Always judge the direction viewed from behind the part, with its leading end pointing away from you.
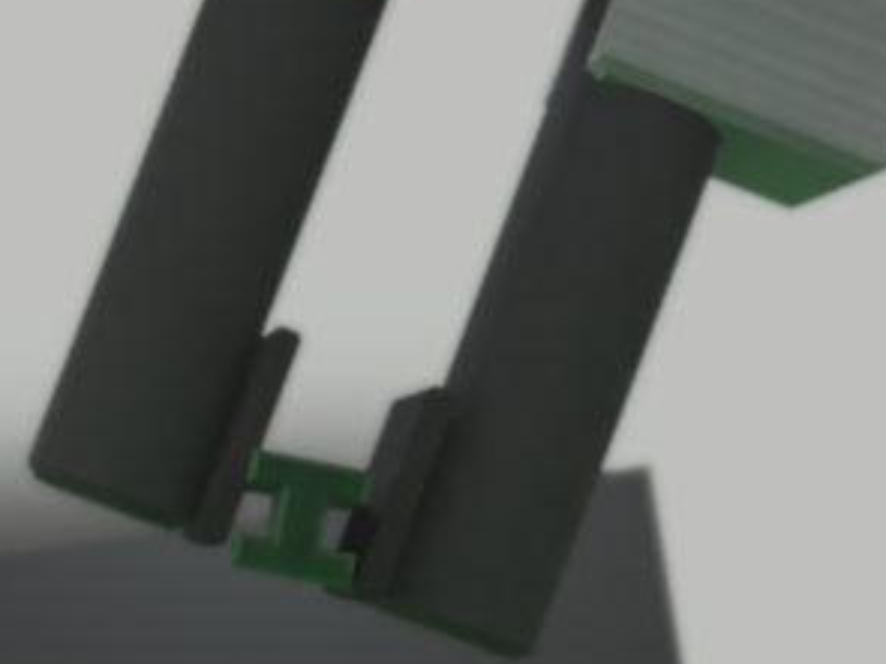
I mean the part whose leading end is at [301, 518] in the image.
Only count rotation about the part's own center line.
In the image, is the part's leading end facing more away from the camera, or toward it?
toward
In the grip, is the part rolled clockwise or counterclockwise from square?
clockwise
